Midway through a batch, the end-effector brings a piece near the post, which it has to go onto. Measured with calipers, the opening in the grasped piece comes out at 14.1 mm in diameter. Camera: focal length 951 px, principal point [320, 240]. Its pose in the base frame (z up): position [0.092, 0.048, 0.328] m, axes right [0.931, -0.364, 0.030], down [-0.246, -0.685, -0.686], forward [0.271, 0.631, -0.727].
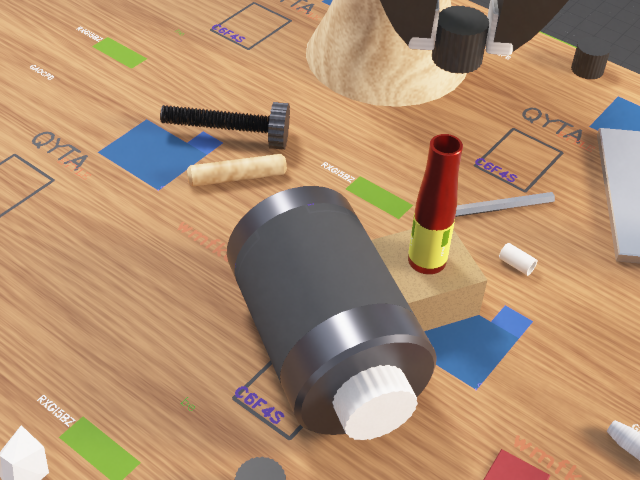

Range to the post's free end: 37.0 cm
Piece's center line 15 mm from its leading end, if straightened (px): [462, 23]
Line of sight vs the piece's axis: 55°
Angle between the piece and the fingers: 0°

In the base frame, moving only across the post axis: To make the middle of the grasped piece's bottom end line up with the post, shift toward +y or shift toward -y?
-y

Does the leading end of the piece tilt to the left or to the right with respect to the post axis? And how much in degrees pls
0°

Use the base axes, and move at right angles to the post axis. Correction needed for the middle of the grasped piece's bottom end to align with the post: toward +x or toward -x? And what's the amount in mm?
-x, 4.8 mm
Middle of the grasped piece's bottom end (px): [456, 58]

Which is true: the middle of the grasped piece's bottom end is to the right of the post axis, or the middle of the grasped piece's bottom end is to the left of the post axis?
Left

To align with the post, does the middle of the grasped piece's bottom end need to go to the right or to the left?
Right

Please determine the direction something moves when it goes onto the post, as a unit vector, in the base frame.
[0.00, 0.00, -1.00]
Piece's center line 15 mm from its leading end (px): [462, 23]

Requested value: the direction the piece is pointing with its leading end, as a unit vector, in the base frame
[0.00, 0.00, -1.00]
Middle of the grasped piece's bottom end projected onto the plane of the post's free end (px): [445, 125]
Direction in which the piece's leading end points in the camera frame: [-0.03, 0.69, 0.73]
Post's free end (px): [446, 144]

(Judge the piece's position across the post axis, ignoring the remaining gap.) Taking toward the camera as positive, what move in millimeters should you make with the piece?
11.1 mm

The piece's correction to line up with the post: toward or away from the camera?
Toward
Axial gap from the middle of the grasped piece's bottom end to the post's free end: 31.9 mm

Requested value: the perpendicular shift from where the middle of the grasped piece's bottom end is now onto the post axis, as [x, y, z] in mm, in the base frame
[-4.8, -10.1, 0.0]
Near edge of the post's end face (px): [444, 154]
